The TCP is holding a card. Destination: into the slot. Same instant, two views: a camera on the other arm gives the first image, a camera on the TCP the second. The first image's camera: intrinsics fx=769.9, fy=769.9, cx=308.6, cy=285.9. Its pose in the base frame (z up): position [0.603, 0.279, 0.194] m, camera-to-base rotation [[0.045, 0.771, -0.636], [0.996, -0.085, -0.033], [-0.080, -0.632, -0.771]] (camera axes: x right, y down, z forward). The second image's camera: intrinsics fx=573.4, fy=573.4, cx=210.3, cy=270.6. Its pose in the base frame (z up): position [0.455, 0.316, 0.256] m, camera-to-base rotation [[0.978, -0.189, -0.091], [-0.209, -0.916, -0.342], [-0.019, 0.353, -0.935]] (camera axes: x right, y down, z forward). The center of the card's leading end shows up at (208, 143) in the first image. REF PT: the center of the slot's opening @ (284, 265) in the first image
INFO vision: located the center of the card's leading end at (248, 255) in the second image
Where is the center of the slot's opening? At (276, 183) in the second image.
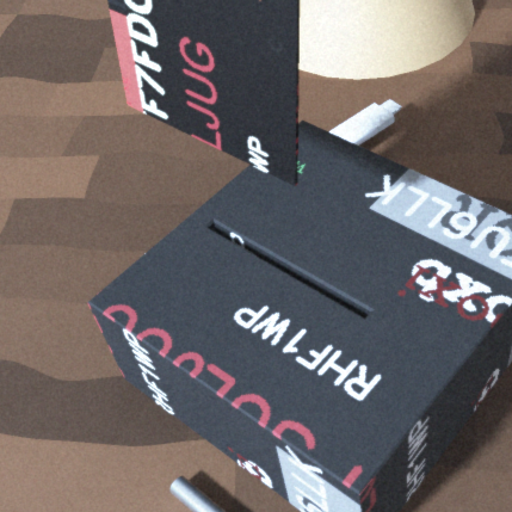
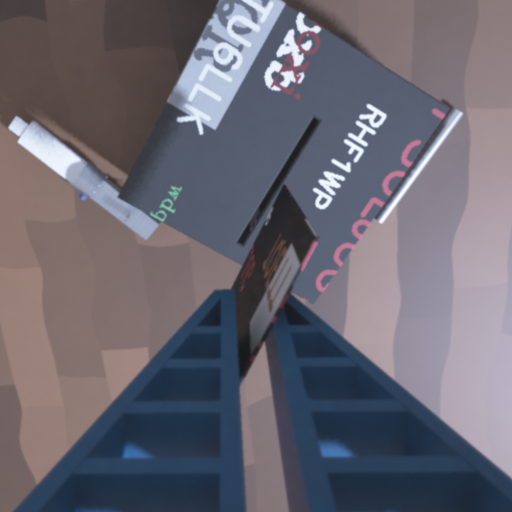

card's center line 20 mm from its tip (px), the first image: (201, 75)
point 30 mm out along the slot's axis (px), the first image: (271, 184)
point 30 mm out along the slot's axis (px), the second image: (284, 202)
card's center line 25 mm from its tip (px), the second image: (249, 275)
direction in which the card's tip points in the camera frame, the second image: [0.05, -0.26, 0.96]
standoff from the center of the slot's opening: 3.15 cm
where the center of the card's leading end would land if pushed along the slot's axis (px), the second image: (245, 229)
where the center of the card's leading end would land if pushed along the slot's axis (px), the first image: (228, 229)
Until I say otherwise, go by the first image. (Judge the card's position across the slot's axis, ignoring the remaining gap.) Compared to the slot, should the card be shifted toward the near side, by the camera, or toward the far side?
Toward the near side, 17.3 mm.
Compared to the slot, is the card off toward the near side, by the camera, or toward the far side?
Toward the far side, 17.3 mm.
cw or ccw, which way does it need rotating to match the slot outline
cw
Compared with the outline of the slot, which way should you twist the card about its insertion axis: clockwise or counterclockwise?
Twist it clockwise.
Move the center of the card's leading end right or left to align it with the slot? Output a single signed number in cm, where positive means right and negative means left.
1.32
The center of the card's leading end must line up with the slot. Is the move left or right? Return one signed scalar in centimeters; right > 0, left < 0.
1.32
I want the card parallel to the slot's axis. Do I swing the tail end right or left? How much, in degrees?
6° left
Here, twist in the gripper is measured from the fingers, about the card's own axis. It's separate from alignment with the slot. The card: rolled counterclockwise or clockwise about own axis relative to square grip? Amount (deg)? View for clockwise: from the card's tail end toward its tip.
26° clockwise
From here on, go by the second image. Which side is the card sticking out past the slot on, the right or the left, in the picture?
left
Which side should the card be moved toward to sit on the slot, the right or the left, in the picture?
right
